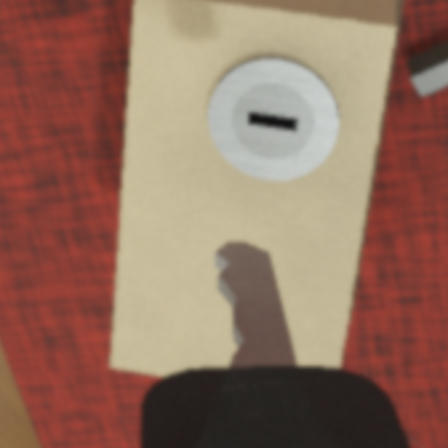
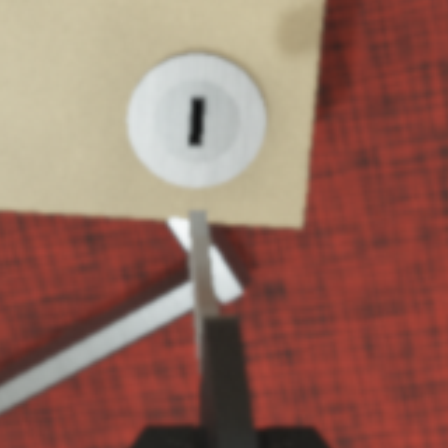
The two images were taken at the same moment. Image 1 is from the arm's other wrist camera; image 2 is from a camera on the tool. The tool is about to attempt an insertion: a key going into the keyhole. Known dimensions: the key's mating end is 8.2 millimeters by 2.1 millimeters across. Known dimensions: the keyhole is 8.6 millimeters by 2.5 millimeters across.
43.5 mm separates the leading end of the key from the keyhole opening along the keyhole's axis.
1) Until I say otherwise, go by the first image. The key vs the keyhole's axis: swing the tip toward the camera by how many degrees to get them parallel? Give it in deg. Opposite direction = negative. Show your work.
Tip at (236, 248)
20 mm back along its center line: (251, 328)
If it were straight, that would be at (211, 336)
The difference has a component of 16.1 px toward the camera
At about 7.25 px/mm, that's 16.1 / 7.25 = 2.2 mm
Its rear end leans asin(2.2 / 20) = 6° that way, so its tip points away from the camera
Final answer: 6
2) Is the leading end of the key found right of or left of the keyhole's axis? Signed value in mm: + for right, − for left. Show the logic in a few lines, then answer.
Tip at (236, 248), keyhole at (272, 121)
Gap along the axis ≈ 43.5 mm
Pushed straight in, it lands at (273, 120)
Its miss has a component of 0.2 px right
Scale that way ≈ 5.85 px/mm
Offset = 0.2 / 5.85 = 0.0 mm
Final answer: 0.0
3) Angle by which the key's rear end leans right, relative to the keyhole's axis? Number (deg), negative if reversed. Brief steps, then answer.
Tip at (236, 248)
20 mm back along its center line: (251, 328)
If it were straight, that would be at (211, 336)
The difference has a component of 36.2 px right
At about 8.68 px/mm, that's 36.2 / 8.68 = 4.2 mm
Its rear end leans asin(4.2 / 20) = 12° that way, so its tip points left
Final answer: 12
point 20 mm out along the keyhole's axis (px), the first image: (257, 172)
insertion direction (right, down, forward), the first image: [0.13, -0.36, 0.92]
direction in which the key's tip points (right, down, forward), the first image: [-0.10, -0.31, 0.95]
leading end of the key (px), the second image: (196, 217)
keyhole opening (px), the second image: (196, 121)
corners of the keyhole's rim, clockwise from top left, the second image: (190, 95), (206, 96), (202, 147), (187, 146)
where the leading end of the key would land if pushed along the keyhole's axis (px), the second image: (197, 122)
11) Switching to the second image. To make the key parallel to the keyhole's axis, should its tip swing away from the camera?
yes
